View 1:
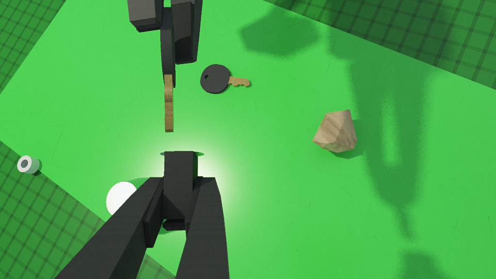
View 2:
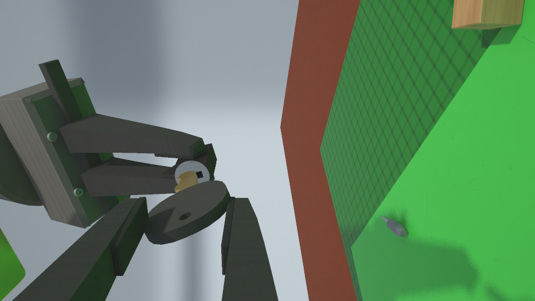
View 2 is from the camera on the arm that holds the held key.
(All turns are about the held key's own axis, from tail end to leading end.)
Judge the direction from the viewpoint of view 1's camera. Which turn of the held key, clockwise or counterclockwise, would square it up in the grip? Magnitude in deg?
Counterclockwise, 22°
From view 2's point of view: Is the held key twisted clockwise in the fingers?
No
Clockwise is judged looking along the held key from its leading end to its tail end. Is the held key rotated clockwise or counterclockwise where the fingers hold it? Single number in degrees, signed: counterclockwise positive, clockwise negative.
-22
